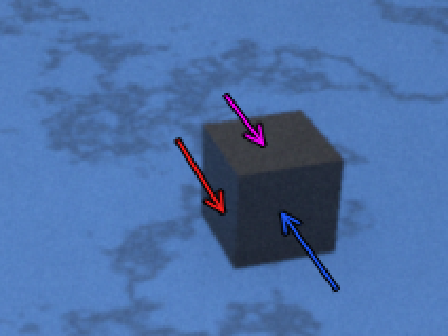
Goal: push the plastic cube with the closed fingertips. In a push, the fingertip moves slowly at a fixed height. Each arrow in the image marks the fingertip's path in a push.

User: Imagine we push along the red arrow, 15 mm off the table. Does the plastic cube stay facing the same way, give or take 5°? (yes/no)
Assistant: no
